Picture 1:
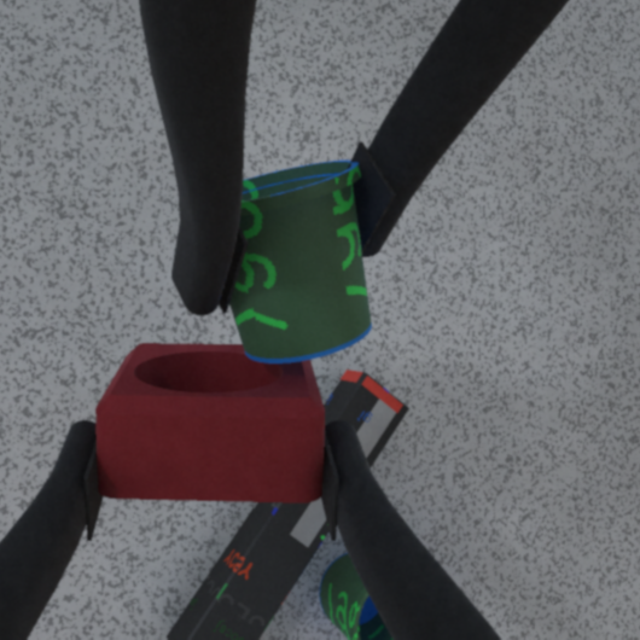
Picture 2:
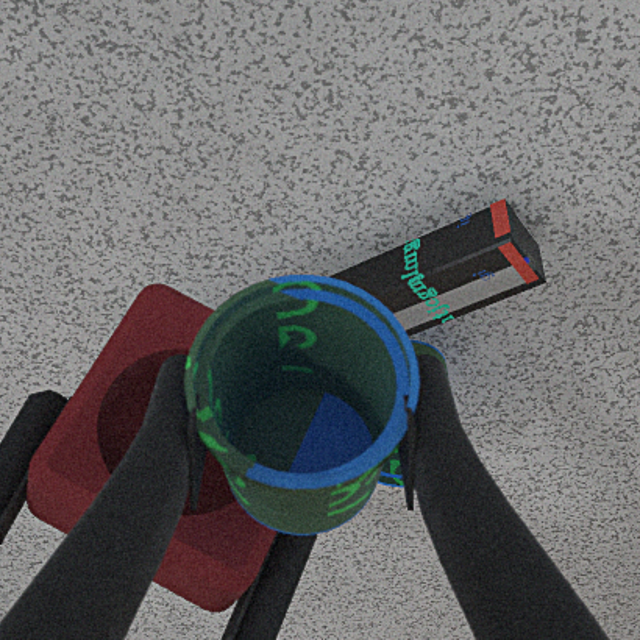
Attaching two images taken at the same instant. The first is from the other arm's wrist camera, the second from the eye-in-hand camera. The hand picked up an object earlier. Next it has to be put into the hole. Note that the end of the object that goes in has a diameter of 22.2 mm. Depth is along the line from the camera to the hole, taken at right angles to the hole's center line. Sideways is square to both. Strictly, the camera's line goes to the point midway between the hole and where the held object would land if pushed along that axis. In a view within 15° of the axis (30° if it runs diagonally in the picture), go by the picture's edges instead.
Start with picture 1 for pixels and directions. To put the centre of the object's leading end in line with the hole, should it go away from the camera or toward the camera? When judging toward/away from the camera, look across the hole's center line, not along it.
toward
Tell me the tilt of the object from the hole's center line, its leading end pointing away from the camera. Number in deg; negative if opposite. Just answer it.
+5
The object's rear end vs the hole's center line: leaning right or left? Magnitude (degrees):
left, 14°
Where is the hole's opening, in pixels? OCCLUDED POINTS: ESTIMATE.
(208, 370)
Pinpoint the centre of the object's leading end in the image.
(307, 337)
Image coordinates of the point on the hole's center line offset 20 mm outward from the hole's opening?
(208, 253)
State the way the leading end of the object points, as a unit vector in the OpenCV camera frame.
[0.24, 0.93, 0.27]
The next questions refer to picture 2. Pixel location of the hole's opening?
(185, 428)
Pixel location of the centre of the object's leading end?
(303, 457)
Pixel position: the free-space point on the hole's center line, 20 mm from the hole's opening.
(209, 374)
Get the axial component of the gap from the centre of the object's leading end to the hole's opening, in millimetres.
5 mm
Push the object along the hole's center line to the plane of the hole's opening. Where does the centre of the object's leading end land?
(293, 469)
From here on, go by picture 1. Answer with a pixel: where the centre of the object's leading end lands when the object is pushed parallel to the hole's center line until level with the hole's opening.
(306, 367)
